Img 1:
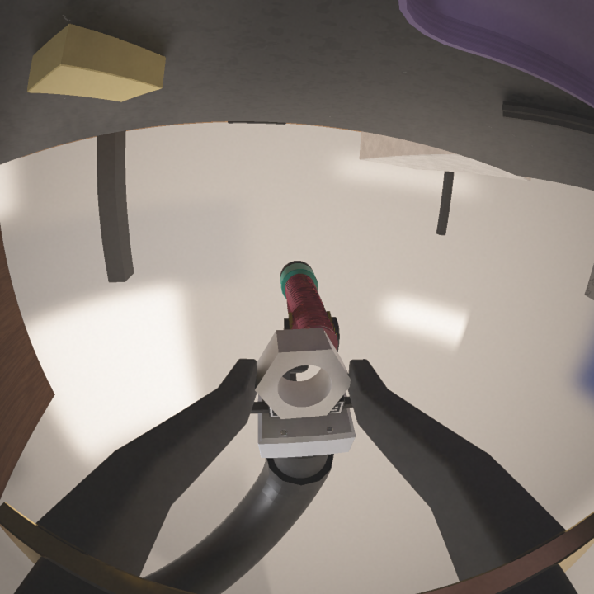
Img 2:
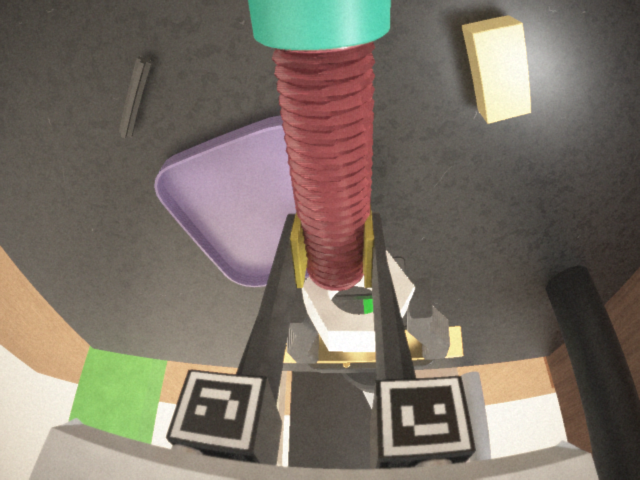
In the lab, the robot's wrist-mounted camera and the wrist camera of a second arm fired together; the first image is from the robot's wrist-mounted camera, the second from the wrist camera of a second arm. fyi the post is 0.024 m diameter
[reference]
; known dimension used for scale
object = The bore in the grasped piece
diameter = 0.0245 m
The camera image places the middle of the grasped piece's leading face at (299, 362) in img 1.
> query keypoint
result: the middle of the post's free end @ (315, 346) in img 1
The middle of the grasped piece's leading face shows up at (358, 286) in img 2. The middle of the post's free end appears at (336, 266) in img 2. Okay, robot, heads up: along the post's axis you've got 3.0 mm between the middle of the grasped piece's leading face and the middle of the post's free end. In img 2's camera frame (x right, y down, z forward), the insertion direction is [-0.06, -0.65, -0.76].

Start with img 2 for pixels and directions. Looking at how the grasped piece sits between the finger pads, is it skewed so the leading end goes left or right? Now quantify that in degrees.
right, 8°
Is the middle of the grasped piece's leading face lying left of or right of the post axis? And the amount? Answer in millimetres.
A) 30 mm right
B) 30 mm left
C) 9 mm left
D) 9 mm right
D
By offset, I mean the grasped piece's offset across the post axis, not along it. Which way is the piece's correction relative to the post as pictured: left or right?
Left
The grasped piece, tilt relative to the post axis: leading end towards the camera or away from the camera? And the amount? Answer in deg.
towards, 1°
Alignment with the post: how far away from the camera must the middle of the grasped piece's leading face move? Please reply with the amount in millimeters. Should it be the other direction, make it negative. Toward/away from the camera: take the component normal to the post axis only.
7
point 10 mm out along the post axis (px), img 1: (318, 357)
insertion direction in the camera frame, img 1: [-0.08, -0.37, 0.93]
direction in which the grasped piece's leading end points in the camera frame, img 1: [-0.12, -0.35, 0.93]
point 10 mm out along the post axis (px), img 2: (337, 280)
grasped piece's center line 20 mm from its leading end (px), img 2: (356, 309)
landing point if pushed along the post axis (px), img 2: (358, 282)
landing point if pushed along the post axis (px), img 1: (298, 359)
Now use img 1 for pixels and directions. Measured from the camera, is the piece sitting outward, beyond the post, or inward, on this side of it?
Outward
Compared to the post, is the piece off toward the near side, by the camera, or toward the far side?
Toward the far side, 5 mm.
